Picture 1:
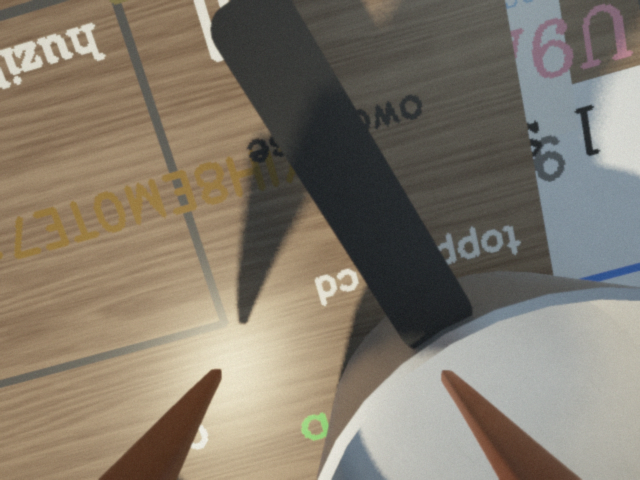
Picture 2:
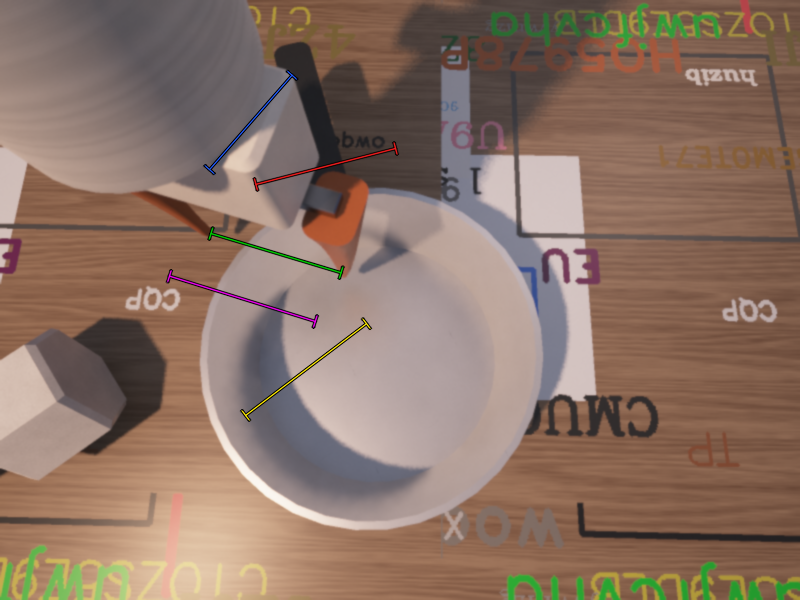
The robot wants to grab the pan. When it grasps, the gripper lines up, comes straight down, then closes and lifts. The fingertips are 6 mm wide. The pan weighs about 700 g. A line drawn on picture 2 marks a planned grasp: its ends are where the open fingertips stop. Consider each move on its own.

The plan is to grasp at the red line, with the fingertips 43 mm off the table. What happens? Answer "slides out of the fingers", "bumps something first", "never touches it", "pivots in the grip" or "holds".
pivots in the grip

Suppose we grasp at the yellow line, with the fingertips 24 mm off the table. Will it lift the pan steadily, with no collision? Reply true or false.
false

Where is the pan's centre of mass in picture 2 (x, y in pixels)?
(373, 344)
